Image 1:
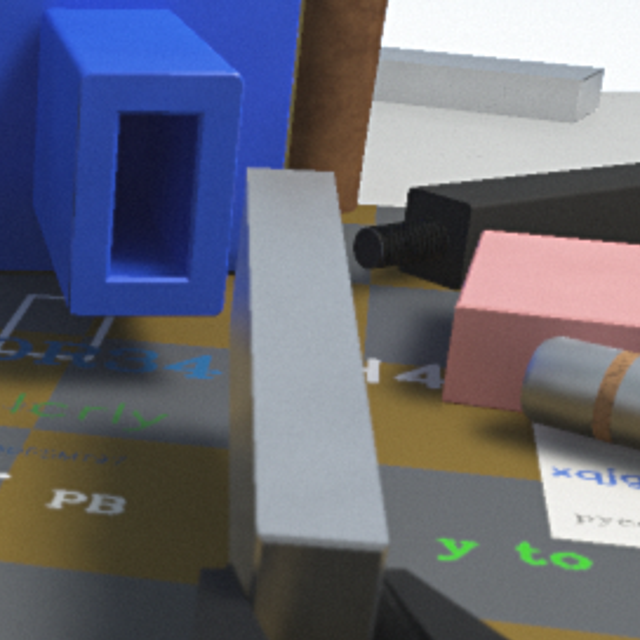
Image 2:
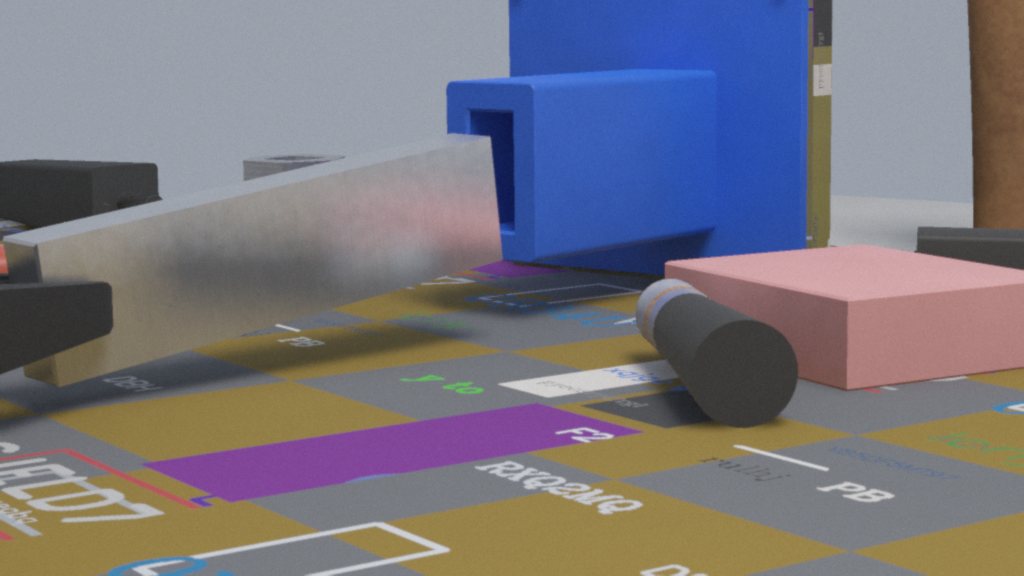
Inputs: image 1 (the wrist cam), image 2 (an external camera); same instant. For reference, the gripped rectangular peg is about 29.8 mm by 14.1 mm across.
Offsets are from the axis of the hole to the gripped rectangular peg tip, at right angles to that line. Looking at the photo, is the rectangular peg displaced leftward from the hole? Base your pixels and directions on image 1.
No
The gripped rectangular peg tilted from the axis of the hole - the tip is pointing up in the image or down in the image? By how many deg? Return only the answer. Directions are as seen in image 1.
7° up
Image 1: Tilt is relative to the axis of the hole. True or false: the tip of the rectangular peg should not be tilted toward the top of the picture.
True
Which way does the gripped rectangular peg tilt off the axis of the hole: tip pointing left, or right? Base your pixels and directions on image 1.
Right
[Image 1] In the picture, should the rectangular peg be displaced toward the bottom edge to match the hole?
No
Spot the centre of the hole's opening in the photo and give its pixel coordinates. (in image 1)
(153, 198)
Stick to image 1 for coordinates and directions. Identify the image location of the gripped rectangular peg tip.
(279, 252)
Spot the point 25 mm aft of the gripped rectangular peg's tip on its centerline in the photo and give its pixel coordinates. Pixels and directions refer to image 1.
(283, 312)
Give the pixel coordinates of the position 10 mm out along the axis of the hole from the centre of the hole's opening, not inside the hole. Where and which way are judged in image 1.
(162, 211)
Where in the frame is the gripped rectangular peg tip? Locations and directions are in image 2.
(479, 195)
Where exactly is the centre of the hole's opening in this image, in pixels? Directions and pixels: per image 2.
(490, 171)
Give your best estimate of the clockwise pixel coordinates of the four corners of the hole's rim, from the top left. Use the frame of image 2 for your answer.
(467, 111), (511, 112), (512, 232), (469, 228)
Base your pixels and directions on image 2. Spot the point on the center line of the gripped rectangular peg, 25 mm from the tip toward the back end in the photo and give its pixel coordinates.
(397, 217)
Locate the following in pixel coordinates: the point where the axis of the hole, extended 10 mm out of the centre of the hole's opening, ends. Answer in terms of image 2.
(464, 174)
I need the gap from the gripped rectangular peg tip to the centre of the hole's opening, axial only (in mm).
25.8
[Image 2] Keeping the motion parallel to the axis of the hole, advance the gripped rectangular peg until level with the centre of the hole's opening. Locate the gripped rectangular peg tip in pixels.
(546, 187)
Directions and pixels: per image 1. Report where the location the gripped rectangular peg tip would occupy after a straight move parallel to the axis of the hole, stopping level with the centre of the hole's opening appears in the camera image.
(250, 215)
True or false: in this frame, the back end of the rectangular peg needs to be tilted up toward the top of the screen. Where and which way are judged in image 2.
True
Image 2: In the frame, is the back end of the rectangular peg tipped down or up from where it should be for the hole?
down
